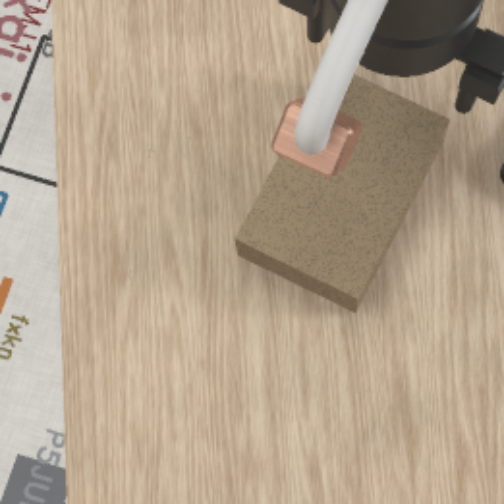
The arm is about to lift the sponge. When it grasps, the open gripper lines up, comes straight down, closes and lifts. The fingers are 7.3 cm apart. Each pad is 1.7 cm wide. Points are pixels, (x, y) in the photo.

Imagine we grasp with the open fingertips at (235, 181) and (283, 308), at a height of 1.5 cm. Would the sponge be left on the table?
Yes.
